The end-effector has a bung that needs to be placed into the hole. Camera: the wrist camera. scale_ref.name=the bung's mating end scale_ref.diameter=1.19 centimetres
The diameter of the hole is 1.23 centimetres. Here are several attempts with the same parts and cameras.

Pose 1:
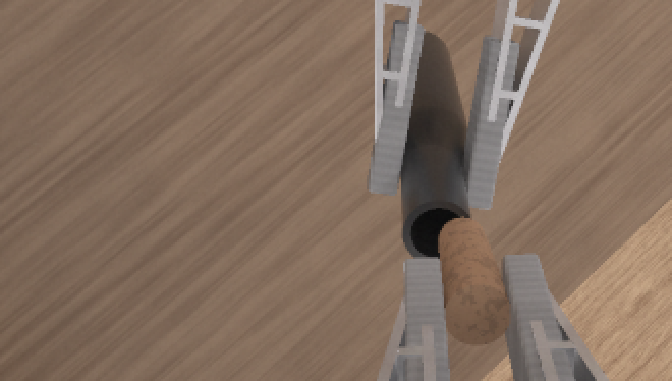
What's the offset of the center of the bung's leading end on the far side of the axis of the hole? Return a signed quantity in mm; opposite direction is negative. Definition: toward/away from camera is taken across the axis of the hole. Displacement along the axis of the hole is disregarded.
2.0
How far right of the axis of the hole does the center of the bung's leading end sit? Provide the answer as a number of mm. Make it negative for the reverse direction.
5.1
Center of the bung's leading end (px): [462, 238]
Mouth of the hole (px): [438, 233]
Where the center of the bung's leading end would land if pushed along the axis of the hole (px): [461, 238]

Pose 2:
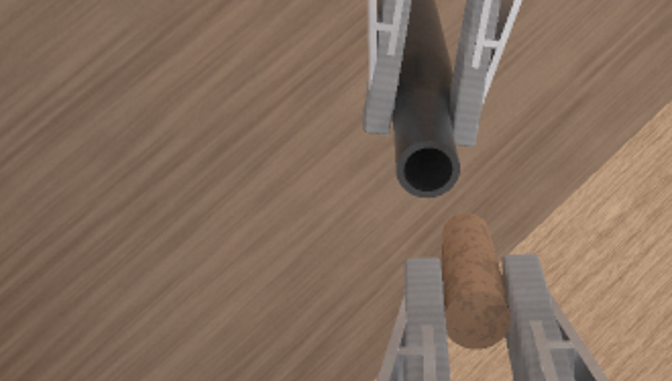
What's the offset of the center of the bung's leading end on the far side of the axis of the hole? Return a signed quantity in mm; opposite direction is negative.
3.4
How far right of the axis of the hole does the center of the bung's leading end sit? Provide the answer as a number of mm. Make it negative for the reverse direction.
6.2
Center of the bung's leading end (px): [465, 233]
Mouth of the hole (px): [428, 169]
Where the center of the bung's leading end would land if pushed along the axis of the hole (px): [454, 177]

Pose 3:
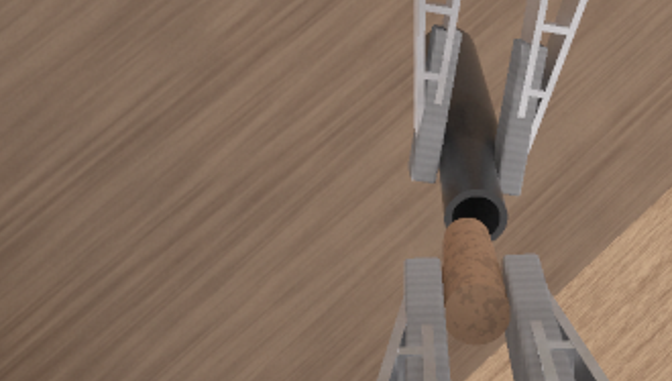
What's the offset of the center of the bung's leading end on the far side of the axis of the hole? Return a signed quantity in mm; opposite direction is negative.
-7.6
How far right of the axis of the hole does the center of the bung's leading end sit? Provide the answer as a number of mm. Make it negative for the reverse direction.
-3.0
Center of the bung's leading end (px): [466, 239]
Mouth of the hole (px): [476, 218]
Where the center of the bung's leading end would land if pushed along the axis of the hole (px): [459, 193]

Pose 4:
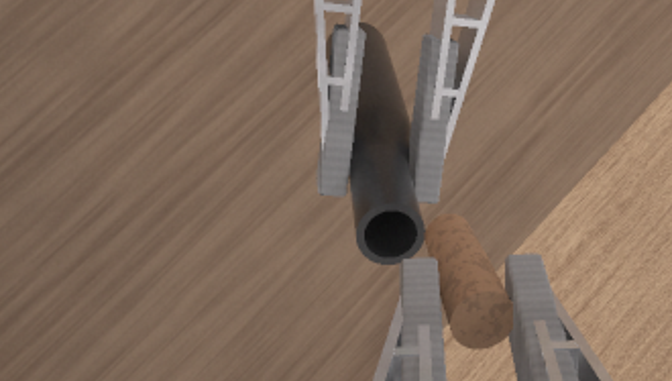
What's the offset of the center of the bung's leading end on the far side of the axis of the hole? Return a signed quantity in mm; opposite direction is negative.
-1.0
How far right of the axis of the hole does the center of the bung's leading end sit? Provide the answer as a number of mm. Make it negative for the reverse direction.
12.4
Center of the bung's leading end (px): [447, 234]
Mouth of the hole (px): [390, 234]
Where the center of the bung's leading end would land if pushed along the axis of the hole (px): [441, 216]

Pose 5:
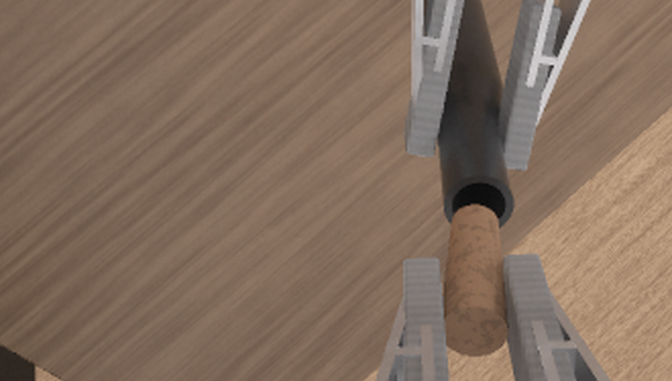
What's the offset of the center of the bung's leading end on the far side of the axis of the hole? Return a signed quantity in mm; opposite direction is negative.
0.6
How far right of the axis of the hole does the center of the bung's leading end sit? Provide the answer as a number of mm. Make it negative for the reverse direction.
-1.4
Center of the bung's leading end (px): [474, 223]
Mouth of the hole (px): [478, 205]
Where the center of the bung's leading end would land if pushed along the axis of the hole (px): [472, 208]
